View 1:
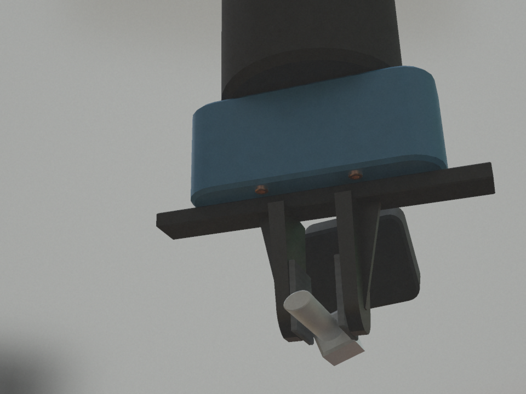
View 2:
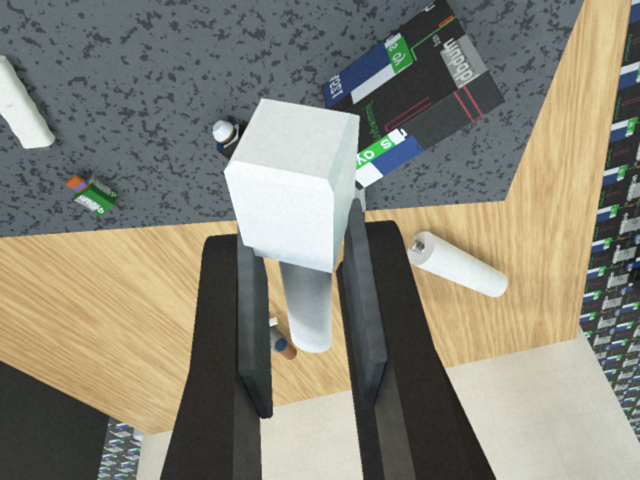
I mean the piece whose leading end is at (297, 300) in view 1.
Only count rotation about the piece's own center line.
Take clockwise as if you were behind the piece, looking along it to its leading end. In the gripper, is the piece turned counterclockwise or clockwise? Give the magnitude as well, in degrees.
clockwise, 21°
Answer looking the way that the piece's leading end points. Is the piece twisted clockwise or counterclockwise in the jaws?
clockwise
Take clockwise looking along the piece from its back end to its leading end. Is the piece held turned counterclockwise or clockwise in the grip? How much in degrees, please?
clockwise, 21°
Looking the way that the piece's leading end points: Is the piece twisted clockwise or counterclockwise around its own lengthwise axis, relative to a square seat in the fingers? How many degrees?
clockwise, 21°
